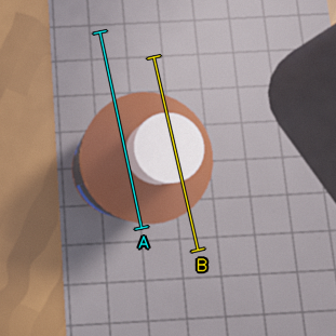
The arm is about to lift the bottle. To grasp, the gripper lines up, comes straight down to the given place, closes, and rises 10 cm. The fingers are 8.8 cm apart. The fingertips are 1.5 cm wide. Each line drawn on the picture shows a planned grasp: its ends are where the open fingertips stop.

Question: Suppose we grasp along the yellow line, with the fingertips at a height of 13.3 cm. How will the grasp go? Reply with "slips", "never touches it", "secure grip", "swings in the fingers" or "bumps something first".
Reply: secure grip
